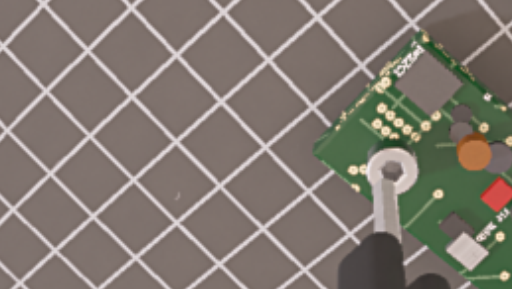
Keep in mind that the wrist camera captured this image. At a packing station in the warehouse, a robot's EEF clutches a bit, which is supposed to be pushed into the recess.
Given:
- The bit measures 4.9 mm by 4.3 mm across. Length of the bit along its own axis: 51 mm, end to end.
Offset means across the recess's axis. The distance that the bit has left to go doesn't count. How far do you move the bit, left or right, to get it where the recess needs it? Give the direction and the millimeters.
2.0 mm right
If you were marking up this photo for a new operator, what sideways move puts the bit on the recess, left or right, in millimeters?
Right, 2.0 mm
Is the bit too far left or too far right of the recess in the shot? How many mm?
Left, 2.0 mm
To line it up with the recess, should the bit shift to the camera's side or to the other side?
the other side
